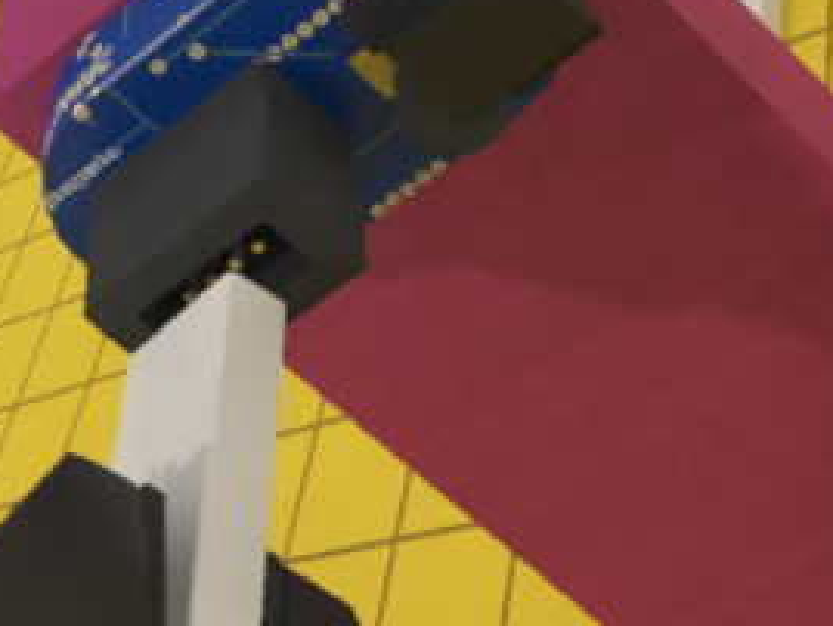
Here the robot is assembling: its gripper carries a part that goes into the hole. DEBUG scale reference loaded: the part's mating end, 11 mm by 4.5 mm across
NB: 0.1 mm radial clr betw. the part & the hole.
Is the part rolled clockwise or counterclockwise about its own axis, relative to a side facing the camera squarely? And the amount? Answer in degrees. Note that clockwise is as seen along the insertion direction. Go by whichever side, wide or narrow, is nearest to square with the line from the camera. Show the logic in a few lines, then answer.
Across its leading end, its midline runs from (178, 312) to (235, 347)
Square to the camera, that would run from (171, 324) to (242, 334)
So it's rolled about 32° clockwise
=> Clockwise, 32°

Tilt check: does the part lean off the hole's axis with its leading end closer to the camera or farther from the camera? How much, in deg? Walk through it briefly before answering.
If it were straight, the part would be seen about 43° from end-on
It's seen about 49° from end-on
Its back end leans 49 - 43 = 6° farther from the camera, so its leading end points closer to the camera
=> Closer, 6°

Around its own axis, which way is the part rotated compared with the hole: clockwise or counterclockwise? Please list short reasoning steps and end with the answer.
Across its leading end, its midline runs from (178, 312) to (235, 347)
Matched to the hole, that would run from (181, 309) to (231, 349)
So it's rolled about 9° counterclockwise
=> Counterclockwise

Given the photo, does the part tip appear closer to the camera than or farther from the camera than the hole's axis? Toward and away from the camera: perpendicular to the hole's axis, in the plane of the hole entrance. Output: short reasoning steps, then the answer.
Leading end at (206, 329), hole at (224, 289)
Gap along the axis ≈ 2.3 mm
Pushed straight in, it lands at (206, 303)
Its miss has a component of 13.8 px farther from the camera
Scale that way ≈ 12.18 px/mm
Offset = 13.8 / 12.18 = 1.1 mm
=> Farther

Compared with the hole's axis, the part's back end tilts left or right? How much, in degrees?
Left, 6°

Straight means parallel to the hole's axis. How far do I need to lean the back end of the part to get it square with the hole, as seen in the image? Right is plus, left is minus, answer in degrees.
6°
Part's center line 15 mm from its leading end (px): (180, 541)
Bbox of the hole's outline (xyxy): [135, 219, 314, 356]
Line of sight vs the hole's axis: 42°
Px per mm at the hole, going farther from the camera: 12.2
